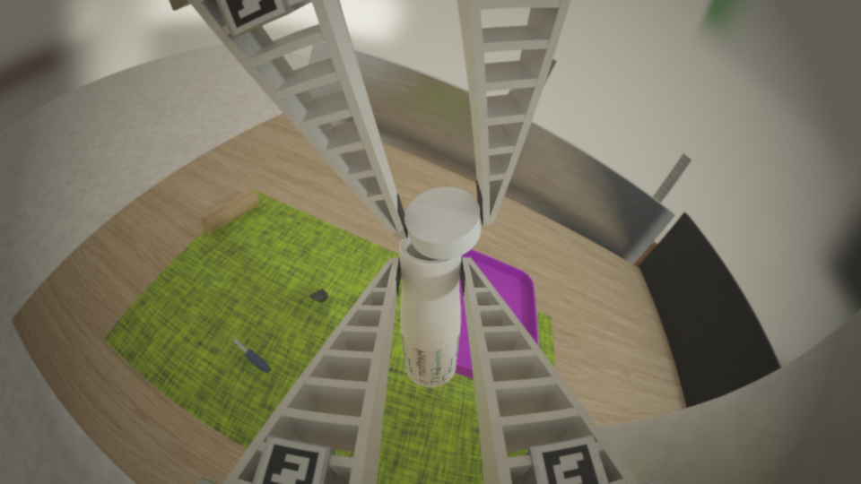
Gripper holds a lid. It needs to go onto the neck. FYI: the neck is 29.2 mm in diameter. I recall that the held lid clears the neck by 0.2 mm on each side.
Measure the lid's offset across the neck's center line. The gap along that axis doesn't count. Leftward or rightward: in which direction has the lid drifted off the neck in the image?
Rightward

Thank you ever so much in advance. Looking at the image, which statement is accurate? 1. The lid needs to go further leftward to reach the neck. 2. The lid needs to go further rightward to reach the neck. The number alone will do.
1

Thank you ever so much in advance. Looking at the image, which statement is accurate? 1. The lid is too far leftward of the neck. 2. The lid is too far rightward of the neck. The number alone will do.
2

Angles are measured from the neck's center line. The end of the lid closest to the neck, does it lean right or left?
It leans right.

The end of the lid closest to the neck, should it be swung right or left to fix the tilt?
It should be swung left.

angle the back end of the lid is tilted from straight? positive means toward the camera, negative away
+18°

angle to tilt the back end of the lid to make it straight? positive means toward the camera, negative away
-18°

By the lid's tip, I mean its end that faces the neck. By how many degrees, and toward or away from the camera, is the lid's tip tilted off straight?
18 degrees, away from the camera.
